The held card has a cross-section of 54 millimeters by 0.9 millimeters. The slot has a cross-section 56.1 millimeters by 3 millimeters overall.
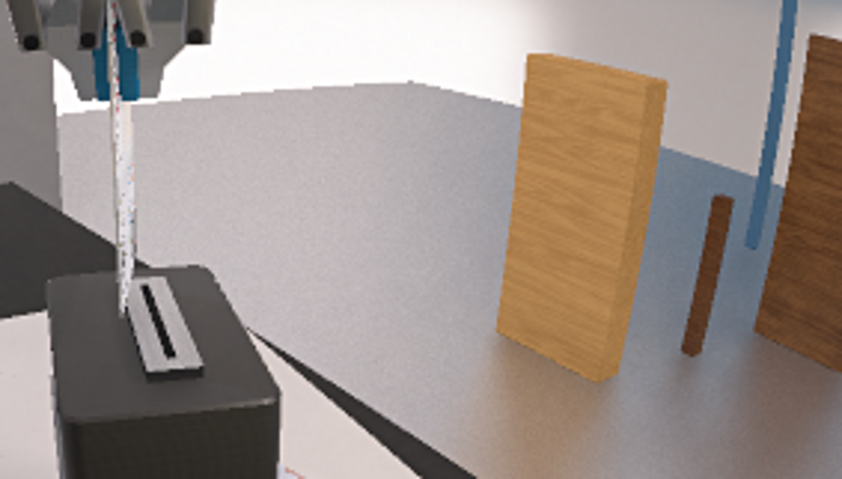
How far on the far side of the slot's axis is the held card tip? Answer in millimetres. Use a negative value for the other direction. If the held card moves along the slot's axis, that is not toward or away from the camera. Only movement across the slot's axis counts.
+9.8
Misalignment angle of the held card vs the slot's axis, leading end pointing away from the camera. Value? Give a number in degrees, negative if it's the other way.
0
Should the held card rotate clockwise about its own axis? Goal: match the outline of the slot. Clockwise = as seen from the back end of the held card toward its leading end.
No
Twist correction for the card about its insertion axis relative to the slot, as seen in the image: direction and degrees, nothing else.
counterclockwise 11°
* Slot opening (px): (156, 318)
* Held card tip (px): (129, 281)
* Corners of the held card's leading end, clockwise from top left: (133, 253), (136, 253), (123, 315), (120, 315)
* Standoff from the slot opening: 8.3 mm
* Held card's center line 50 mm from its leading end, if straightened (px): (122, 120)
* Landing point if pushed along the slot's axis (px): (130, 306)
